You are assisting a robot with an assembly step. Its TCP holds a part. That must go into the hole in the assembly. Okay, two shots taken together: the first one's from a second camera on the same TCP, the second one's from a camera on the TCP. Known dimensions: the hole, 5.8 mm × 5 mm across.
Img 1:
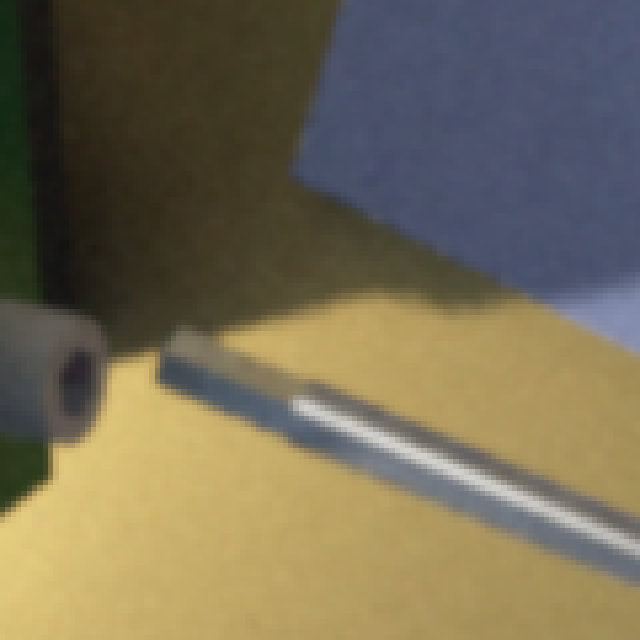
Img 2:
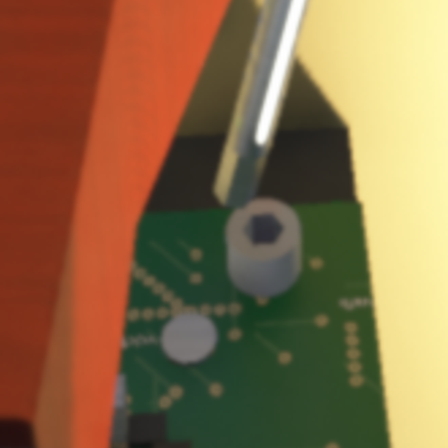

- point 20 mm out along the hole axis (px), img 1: (342, 442)
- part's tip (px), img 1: (168, 356)
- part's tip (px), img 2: (234, 195)
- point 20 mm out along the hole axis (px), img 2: (260, 124)
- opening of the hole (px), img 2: (263, 229)
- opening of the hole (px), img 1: (77, 382)
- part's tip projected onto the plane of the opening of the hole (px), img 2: (235, 230)

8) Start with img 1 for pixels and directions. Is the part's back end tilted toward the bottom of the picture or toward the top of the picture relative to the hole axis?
down

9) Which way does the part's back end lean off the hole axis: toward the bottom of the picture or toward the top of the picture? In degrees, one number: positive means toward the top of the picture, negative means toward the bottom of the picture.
-11

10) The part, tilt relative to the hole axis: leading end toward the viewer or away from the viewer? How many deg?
5° toward

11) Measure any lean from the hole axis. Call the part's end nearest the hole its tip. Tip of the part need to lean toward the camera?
No

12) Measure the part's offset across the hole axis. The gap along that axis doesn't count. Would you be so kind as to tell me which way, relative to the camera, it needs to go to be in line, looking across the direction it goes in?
Away from the camera

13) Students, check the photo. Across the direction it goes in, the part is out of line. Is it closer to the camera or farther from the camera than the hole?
Closer
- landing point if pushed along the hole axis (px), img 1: (74, 335)
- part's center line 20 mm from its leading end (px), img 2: (263, 87)

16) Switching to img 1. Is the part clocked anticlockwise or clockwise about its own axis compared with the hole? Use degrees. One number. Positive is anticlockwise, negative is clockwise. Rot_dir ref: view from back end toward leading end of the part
-4

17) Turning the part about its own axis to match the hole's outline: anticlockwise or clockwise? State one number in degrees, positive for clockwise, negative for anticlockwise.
-4

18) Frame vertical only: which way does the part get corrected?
Toward the bottom

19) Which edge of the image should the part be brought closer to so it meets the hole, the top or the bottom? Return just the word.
bottom
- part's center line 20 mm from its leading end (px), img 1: (428, 466)
